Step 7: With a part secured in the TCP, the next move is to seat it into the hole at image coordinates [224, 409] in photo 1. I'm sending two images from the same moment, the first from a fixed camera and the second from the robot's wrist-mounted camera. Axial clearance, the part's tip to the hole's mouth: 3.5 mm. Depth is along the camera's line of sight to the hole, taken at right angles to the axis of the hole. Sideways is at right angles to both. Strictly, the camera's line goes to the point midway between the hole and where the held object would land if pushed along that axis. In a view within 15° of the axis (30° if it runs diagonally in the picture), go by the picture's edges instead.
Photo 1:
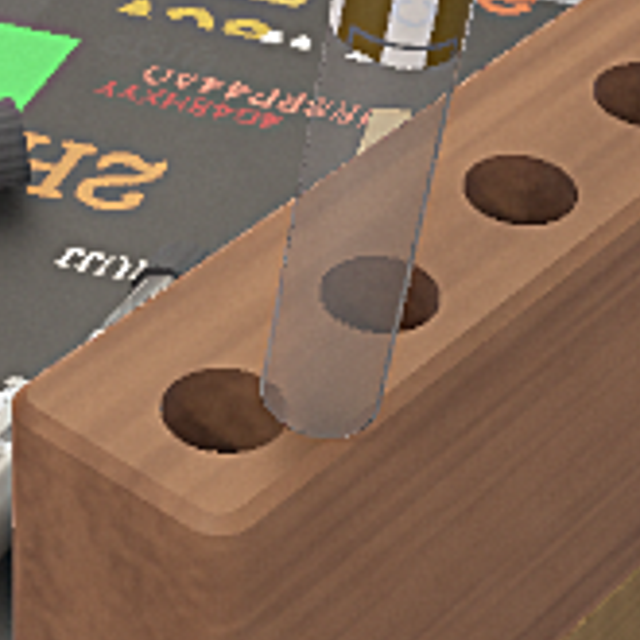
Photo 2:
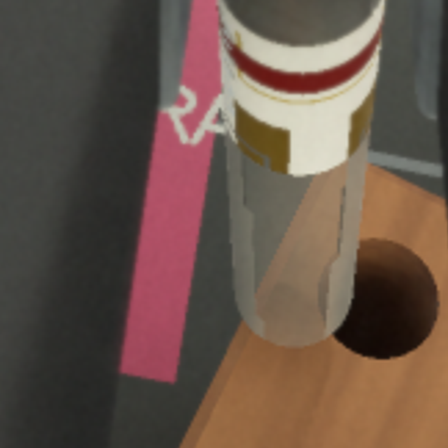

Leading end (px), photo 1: (319, 400)
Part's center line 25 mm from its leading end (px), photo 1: (355, 227)
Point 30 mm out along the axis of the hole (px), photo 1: (236, 196)
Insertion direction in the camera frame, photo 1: [-0.12, 0.72, 0.68]
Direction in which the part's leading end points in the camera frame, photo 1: [-0.22, 0.70, 0.68]
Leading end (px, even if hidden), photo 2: (293, 290)
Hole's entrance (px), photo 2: (378, 297)
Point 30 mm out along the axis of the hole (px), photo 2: (419, 202)
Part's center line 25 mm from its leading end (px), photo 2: (295, 210)
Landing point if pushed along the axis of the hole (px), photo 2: (290, 300)
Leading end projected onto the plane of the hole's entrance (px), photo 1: (317, 424)
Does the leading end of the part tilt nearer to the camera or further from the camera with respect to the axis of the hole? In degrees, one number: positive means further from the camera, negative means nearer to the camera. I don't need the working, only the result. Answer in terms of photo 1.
+1
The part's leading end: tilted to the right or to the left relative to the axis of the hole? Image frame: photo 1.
Left
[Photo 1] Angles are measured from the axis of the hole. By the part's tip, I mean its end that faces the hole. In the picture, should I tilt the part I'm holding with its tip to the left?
No
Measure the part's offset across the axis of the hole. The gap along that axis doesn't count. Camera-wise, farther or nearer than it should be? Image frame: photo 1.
Nearer
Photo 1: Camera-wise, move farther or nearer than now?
Farther
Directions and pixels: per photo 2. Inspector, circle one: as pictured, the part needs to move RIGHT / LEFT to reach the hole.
Right
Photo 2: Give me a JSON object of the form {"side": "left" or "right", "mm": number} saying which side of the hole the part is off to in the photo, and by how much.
{"side": "left", "mm": 9}
